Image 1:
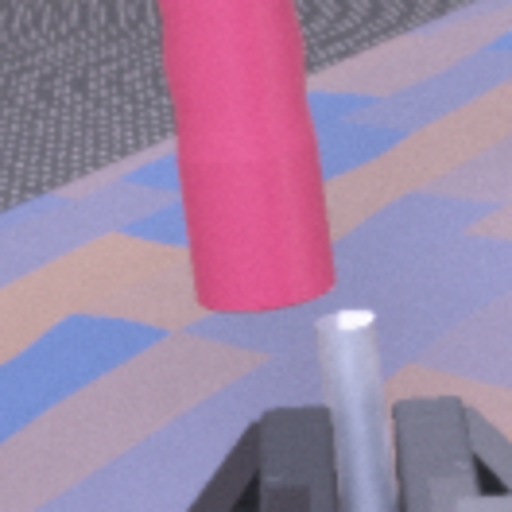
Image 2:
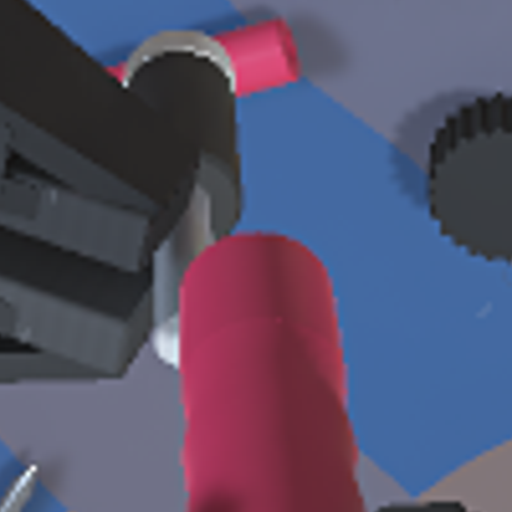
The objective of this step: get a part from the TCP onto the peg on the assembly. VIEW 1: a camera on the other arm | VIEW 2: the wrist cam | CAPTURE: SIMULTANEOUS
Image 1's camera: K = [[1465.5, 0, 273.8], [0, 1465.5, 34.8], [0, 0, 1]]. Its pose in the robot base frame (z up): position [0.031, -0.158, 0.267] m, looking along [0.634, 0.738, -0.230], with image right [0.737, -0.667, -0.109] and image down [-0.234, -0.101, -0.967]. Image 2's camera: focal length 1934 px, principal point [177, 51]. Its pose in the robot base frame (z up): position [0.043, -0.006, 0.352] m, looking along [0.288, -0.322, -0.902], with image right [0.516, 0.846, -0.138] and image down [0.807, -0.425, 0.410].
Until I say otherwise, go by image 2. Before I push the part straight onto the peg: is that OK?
Not yet. Move the part 0.6 cm left and 0.5 cm away from the camera. Then slide it straight on.
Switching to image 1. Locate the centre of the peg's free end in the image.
[344, 320]
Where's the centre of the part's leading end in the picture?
[266, 292]
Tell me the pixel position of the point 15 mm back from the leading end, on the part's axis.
[244, 130]
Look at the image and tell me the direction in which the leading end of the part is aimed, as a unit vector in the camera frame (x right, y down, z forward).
[0.13, 0.99, 0.09]
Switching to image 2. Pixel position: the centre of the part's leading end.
[255, 296]
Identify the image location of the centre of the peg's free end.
[185, 340]
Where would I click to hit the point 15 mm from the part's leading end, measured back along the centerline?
[264, 400]
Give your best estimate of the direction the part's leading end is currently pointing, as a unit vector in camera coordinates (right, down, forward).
[-0.01, -0.42, 0.91]
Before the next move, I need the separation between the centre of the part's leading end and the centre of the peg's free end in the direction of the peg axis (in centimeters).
0.2
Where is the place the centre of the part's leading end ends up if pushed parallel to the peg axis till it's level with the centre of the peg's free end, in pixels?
[254, 283]
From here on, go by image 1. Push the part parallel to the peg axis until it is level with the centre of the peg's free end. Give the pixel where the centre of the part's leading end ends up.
[269, 315]
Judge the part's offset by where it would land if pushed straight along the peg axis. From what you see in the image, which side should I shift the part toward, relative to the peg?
The right
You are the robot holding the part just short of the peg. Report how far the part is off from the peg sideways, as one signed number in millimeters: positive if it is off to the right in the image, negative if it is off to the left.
-7 mm
